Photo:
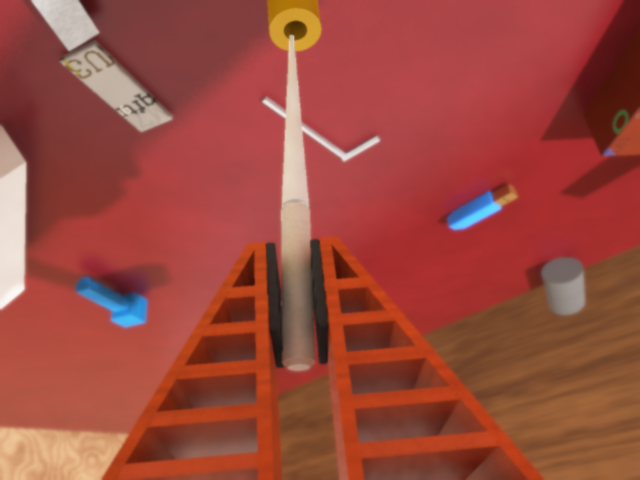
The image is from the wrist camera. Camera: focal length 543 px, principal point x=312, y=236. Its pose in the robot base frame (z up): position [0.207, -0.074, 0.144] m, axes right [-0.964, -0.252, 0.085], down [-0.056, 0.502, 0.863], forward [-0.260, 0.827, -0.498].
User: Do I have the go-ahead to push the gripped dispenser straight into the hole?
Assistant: No. Tilt the gripped dispenser's back end 2.9° right, pivoting on its tip. Move the gripped dispenser 1 mm right and 2 mm towards the camera. Then slide it straight in.
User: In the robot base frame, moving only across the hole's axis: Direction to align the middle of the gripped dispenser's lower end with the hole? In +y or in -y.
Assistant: -y
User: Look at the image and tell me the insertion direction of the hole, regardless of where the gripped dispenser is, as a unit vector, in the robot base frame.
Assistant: [0.00, 0.00, -1.00]
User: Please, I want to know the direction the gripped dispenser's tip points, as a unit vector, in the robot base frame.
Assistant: [-0.05, -0.01, -1.00]
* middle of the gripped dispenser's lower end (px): x=291, y=36
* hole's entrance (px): x=295, y=30
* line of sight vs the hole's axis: 39.3°
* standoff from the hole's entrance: 0 mm
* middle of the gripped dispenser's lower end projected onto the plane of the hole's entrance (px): x=291, y=36
